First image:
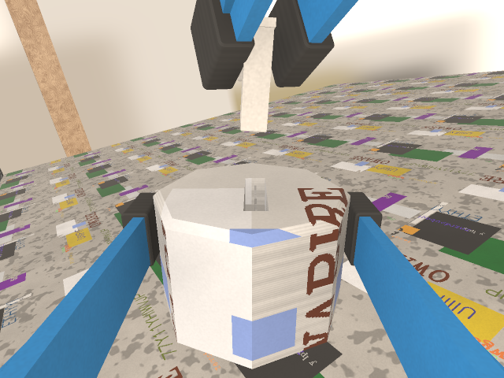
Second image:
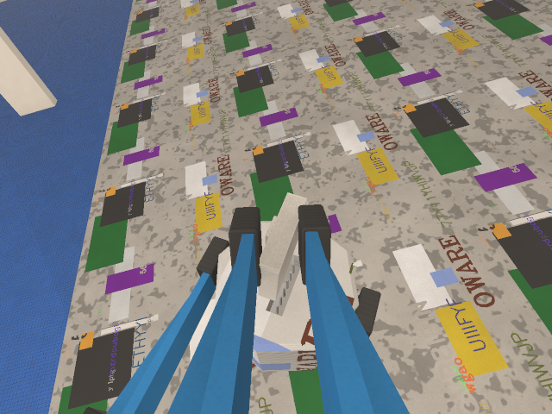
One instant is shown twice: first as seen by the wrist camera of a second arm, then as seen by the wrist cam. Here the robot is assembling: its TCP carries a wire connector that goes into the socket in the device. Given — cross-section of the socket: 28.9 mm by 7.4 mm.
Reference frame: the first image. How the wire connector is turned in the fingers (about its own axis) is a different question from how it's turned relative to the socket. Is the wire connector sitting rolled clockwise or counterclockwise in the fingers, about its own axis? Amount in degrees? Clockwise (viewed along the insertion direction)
Clockwise, 21°
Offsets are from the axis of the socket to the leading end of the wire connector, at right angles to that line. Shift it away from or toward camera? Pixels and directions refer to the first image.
Away
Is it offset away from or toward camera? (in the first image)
Toward
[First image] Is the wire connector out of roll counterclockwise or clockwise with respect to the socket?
Counterclockwise
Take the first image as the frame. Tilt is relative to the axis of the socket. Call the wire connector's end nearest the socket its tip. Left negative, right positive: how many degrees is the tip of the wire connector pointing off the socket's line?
-4°
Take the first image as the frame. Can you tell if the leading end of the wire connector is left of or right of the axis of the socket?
Left
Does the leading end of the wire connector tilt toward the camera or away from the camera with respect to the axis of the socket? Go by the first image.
Toward
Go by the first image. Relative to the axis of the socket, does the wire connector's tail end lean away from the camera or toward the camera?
Away
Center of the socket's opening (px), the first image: (255, 192)
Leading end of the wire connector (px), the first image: (251, 124)
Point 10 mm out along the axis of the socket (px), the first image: (255, 163)
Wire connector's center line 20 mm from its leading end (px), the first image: (255, 51)
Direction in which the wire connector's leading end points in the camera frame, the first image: [-0.06, 0.94, 0.33]
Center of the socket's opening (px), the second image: (285, 283)
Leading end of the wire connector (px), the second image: (279, 265)
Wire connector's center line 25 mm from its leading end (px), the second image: (283, 231)
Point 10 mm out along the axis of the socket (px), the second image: (285, 273)
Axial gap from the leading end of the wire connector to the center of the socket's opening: 23.2 mm
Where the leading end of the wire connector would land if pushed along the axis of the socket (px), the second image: (280, 288)
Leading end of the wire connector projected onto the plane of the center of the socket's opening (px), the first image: (251, 196)
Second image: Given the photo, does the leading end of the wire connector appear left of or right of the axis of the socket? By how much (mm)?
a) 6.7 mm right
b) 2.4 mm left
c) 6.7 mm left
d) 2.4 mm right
b
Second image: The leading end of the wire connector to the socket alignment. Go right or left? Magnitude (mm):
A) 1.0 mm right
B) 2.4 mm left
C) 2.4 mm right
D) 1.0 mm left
C
